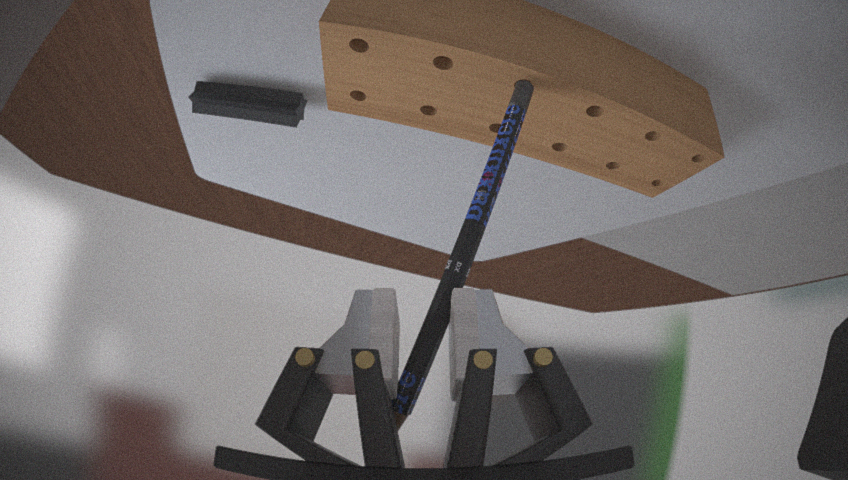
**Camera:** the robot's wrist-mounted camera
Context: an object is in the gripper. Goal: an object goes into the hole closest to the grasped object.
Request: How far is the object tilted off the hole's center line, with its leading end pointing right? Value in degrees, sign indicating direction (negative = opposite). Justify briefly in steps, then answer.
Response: Leading end at (525, 85)
50 mm back along its center line: (485, 196)
If it were straight, that would be at (519, 204)
The difference has a component of 34.0 px left
At about 3.15 px/mm, that's 34.0 / 3.15 = 10.8 mm
Its back end leans asin(10.8 / 50) = 12° that way, so its leading end points right
Answer: 12
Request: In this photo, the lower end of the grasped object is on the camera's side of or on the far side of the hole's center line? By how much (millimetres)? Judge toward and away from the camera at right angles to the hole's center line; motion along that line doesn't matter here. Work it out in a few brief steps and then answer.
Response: Leading end at (525, 85), hole at (524, 86)
Gap along the axis ≈ 1.9 mm
Pushed straight in, it lands at (525, 81)
Its miss has a component of 4.6 px towards the camera
Scale that way ≈ 1.71 px/mm
Offset = 4.6 / 1.71 = 2.7 mm
Answer: camera's side, 2.7 mm
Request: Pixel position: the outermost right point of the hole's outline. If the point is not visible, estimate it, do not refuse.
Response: (534, 86)
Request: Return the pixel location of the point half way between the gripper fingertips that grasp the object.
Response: (424, 307)
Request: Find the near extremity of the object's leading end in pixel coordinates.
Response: (525, 80)
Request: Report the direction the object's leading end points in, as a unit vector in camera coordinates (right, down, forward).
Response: [0.38, -0.89, 0.24]
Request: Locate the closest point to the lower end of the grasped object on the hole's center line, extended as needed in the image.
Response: (523, 89)
